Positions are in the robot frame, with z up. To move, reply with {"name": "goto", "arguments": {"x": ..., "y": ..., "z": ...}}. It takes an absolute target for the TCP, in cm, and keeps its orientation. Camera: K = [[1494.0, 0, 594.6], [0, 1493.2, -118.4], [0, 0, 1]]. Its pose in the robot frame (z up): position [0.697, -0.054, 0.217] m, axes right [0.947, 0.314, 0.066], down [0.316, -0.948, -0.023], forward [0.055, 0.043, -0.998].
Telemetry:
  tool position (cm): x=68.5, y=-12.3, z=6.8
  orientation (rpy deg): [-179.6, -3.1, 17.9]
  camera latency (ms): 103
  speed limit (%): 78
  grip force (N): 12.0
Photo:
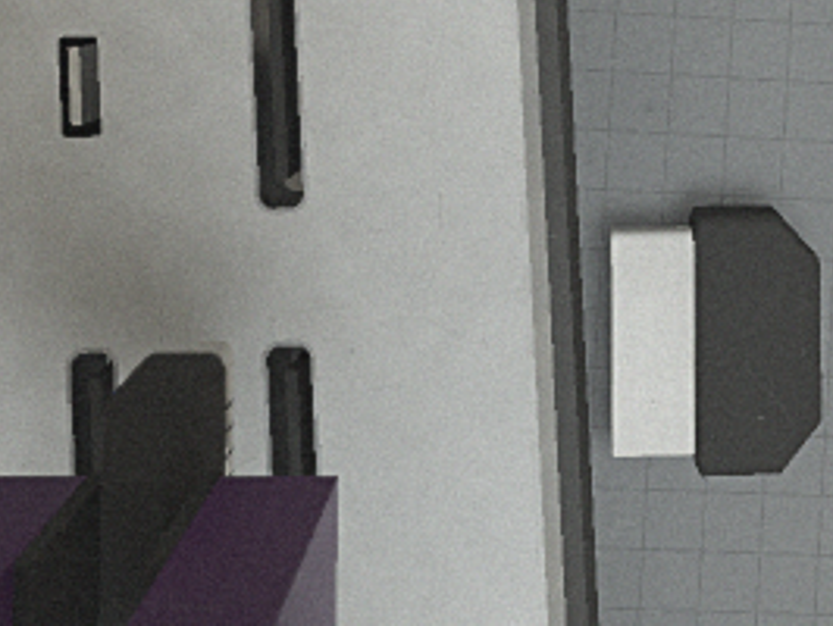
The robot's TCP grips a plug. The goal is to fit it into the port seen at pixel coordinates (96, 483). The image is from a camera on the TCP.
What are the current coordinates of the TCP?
x=68.5, y=-12.3, z=6.8
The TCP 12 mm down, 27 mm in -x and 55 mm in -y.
{"name": "goto", "arguments": {"x": 65.8, "y": -17.8, "z": 5.6}}
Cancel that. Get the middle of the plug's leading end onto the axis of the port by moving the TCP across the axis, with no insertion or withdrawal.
{"name": "goto", "arguments": {"x": 66.9, "y": -13.6, "z": 6.6}}
